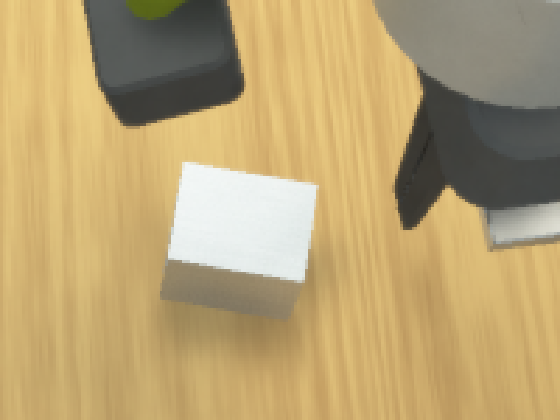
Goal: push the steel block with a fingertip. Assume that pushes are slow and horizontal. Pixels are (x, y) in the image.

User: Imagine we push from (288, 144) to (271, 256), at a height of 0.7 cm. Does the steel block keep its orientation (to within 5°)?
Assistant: No
